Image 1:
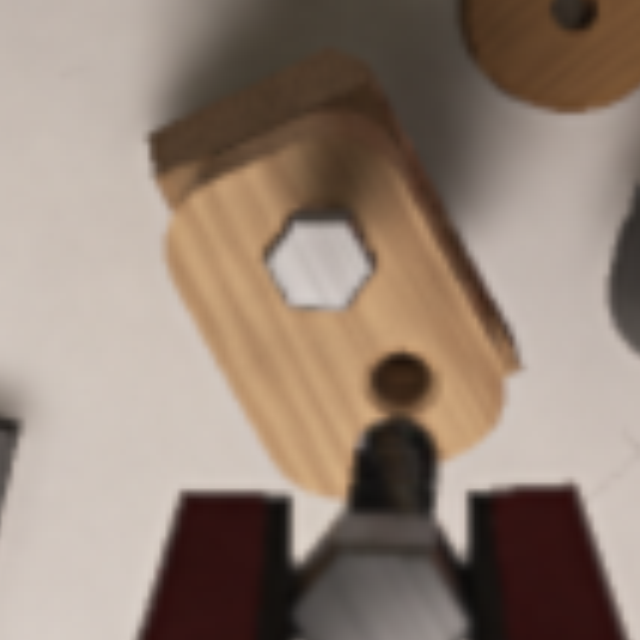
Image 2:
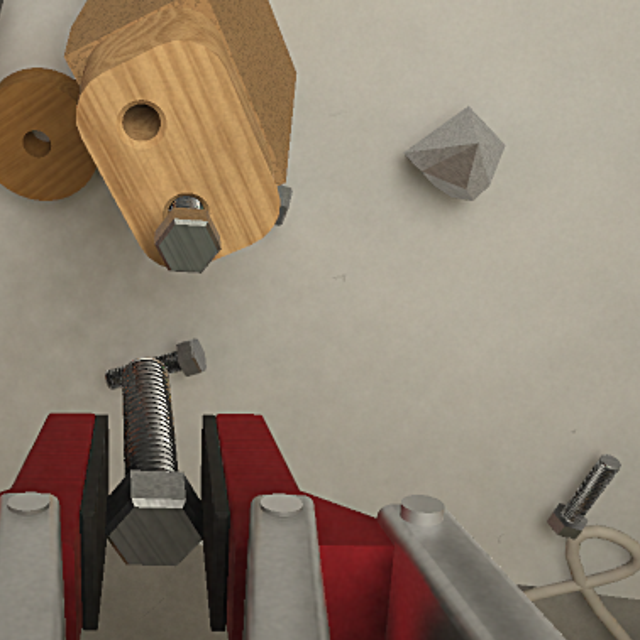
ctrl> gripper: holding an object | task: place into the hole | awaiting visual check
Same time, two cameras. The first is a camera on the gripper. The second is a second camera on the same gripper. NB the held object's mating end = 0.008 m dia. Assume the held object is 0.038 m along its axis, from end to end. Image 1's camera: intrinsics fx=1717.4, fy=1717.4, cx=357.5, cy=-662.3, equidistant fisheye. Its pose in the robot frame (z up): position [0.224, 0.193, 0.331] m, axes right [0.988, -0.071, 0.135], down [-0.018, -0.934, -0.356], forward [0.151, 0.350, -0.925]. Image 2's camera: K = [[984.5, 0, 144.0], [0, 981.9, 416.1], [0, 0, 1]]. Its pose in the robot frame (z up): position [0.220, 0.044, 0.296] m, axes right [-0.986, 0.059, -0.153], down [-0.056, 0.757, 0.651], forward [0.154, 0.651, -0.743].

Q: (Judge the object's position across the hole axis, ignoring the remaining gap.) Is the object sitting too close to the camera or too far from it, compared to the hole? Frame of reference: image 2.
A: Too far
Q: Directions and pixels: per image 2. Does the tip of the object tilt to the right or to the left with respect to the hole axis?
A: Left
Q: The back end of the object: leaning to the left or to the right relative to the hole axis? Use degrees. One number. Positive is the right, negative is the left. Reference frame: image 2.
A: 3
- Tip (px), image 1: (396, 452)
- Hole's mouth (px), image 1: (402, 381)
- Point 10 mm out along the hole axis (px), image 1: (403, 404)
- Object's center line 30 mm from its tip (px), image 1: (384, 577)
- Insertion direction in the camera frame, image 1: [0.01, 0.29, 0.96]
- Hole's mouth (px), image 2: (141, 125)
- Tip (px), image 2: (145, 375)
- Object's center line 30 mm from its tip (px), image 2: (152, 496)
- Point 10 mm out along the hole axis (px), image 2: (140, 142)
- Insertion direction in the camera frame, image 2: [0.01, -0.60, 0.80]
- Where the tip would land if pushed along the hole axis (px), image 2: (149, 193)
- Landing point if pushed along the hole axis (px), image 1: (388, 274)
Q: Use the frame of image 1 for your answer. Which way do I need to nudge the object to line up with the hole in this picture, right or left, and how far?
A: Right, 1.0 mm
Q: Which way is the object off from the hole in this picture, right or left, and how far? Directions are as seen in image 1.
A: Left, 1.0 mm
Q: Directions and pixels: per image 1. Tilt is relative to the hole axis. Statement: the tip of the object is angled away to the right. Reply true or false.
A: true
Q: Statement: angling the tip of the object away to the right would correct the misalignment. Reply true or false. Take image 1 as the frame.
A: false
